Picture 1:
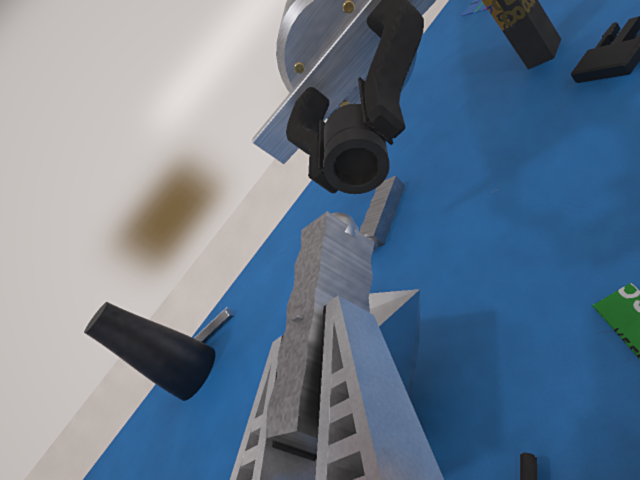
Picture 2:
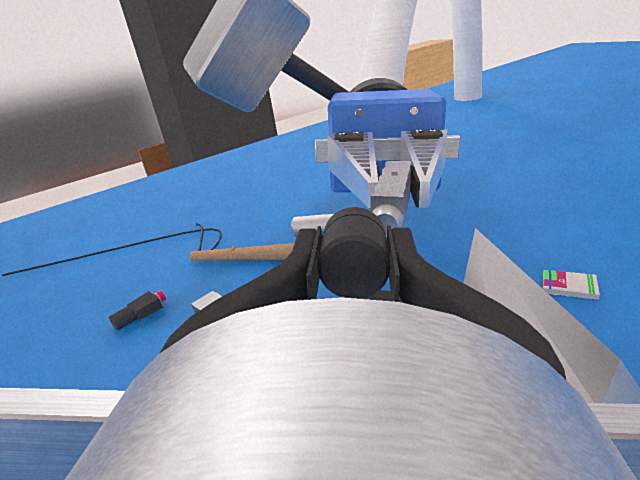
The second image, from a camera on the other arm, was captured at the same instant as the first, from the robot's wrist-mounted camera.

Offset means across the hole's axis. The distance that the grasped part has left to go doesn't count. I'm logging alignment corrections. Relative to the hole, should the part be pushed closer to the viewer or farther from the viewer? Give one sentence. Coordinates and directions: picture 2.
It should be pushed closer to the viewer.

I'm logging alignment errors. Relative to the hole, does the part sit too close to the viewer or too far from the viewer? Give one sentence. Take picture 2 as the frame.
It sits too far from the viewer.

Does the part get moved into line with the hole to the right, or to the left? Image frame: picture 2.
left

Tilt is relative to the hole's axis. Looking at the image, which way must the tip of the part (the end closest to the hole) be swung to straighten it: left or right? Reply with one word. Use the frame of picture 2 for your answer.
right

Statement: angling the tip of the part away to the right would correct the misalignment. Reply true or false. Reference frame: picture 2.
true

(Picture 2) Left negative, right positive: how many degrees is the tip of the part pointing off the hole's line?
-9°
